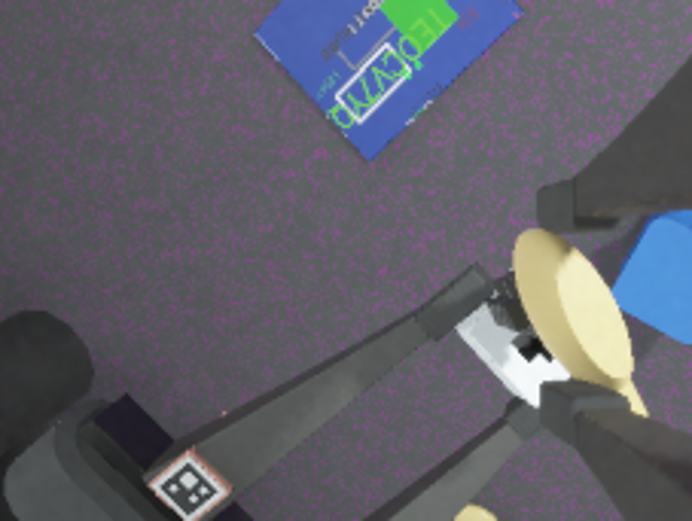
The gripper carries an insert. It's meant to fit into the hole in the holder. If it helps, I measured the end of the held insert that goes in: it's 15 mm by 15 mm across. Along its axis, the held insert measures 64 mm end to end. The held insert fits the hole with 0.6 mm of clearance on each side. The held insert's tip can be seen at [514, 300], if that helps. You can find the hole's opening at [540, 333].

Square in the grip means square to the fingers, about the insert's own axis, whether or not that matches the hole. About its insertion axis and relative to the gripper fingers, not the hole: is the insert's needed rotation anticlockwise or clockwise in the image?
clockwise
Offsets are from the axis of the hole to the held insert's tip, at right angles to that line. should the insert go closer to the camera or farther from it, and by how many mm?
farther from the camera, 9.9 mm
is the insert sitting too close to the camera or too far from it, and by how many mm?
too close to the camera, 9.9 mm
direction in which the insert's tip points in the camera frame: [-0.29, 0.02, 0.96]
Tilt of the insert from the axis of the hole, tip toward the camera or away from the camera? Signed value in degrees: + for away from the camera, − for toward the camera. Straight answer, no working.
-1
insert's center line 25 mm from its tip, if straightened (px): [539, 304]
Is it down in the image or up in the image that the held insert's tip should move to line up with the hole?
down
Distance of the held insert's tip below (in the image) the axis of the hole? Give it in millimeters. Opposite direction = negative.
-7.1
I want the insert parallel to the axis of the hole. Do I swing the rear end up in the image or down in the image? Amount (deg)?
up, 1 degree
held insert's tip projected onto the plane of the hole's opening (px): [512, 299]
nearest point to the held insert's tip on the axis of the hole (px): [543, 333]
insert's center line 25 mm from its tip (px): [539, 305]
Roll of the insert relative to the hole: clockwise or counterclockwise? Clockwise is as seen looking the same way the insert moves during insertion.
clockwise
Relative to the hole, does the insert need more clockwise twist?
No.
